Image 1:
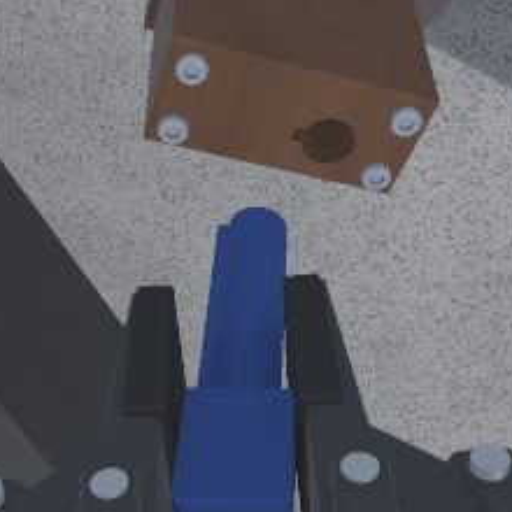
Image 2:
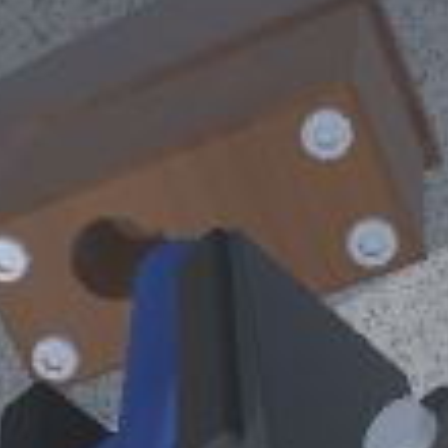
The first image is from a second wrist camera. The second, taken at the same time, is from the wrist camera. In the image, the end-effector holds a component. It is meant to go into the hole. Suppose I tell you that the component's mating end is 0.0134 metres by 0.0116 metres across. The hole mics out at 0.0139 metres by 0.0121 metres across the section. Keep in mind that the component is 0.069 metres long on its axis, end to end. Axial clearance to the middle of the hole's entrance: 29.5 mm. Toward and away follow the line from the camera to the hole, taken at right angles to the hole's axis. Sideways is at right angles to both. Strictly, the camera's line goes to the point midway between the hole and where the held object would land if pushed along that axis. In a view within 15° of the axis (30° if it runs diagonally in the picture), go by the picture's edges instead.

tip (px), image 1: (257, 228)
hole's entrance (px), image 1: (328, 141)
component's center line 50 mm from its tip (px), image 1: (242, 430)
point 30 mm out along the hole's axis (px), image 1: (339, 237)
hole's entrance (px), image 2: (114, 259)
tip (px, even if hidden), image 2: (185, 282)
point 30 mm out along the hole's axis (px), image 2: (71, 347)
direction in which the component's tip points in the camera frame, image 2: [0.03, -0.41, 0.91]
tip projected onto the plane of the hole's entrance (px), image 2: (214, 202)
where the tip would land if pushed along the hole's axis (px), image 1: (254, 133)

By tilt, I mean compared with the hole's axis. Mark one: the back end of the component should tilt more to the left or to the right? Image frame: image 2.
left

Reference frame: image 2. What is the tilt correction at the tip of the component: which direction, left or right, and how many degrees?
Right, 6.3°

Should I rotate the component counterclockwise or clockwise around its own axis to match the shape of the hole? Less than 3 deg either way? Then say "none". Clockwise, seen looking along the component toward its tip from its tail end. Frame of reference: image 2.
clockwise

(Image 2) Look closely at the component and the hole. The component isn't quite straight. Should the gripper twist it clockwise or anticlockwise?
clockwise

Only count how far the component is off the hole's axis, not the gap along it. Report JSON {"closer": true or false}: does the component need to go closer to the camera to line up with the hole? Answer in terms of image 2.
{"closer": false}

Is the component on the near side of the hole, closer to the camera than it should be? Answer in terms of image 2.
Yes
